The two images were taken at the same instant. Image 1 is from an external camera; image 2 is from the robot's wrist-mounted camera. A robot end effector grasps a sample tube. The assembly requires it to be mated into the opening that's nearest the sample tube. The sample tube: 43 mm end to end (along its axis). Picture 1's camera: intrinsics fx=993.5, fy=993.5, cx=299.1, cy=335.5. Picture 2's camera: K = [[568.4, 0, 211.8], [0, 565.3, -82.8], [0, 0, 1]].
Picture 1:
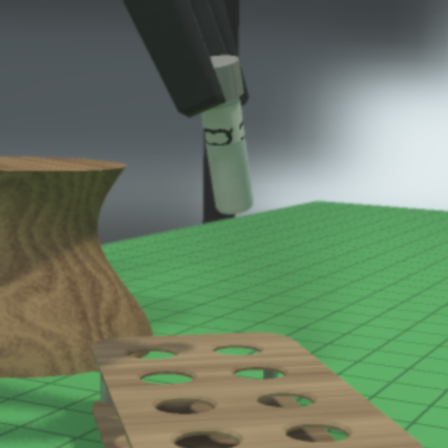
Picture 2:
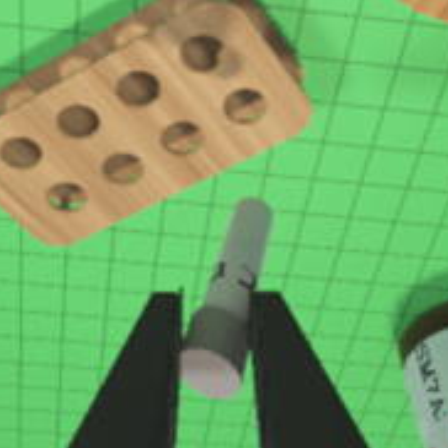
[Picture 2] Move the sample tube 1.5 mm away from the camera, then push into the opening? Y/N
No. Tilt the sample tube's back end 17 degrees right and 5 degrees away from the camera, pivoting on its tip. Then make that move, and push it straight in.
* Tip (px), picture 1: [235, 207]
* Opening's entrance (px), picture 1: [237, 348]
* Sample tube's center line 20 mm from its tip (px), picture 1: [225, 141]
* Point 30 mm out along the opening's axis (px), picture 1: [239, 250]
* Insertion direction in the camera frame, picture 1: [-0.03, 0.97, 0.23]
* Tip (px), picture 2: [254, 211]
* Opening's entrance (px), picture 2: [245, 107]
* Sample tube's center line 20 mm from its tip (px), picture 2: [236, 276]
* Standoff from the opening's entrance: 42.7 mm
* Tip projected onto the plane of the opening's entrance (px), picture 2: [245, 103]
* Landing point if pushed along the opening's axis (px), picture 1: [232, 347]
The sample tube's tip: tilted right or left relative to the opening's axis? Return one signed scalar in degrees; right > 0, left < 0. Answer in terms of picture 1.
9
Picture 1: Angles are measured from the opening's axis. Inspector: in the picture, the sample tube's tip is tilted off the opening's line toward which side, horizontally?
Right
